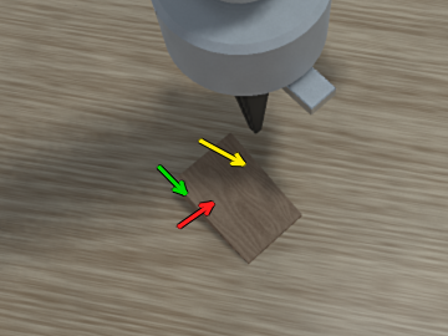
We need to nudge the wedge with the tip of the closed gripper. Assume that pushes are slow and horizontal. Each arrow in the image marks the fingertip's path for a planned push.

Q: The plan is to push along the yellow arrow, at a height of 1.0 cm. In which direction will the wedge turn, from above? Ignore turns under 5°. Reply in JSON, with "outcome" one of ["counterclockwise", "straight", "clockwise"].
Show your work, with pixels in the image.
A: The push goes from (200, 140) to (243, 163).
In the image, it goes mostly right.
The center of mass is at (230, 192).
The push's line passes above the center of mass.
Pushing right, above the center of mass, turns it clockwise.
Answer: {"outcome": "clockwise"}
